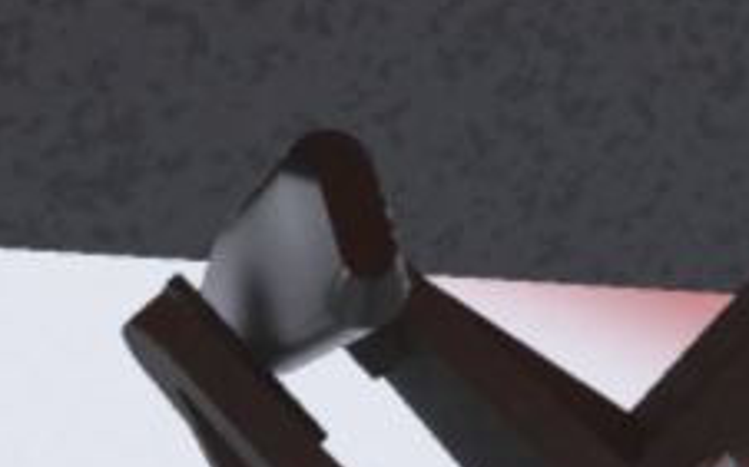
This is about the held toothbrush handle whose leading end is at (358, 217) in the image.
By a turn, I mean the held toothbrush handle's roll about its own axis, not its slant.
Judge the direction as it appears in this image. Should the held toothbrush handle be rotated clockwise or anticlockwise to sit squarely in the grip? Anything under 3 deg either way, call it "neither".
Anticlockwise
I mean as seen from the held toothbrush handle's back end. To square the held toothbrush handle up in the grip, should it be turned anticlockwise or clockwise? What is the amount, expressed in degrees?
26 deg clockwise
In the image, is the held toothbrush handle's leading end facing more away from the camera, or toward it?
Toward
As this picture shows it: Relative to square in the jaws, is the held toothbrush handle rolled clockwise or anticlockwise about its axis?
Clockwise
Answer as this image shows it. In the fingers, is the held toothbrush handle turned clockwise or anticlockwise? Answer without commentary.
Clockwise
